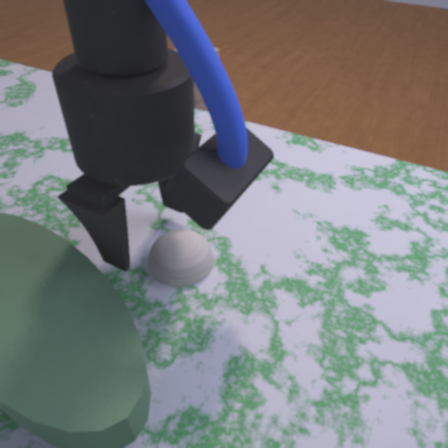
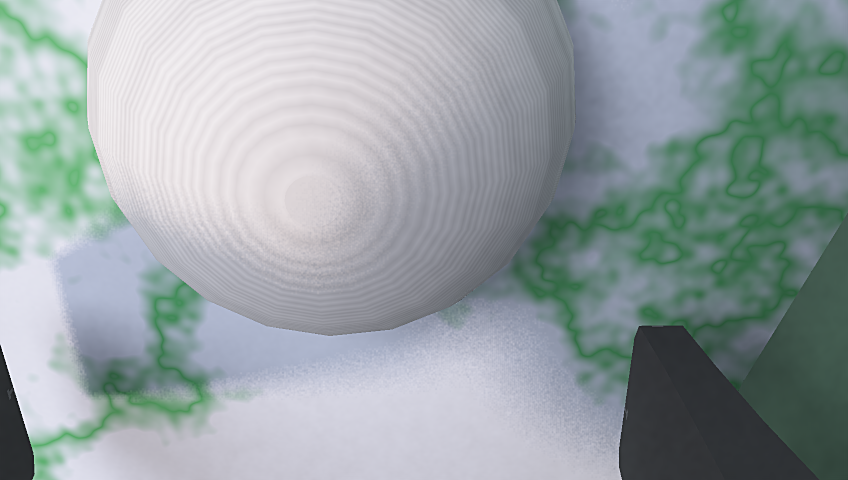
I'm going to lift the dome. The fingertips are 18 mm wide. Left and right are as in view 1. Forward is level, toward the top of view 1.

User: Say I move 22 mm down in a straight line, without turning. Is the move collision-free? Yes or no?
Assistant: No
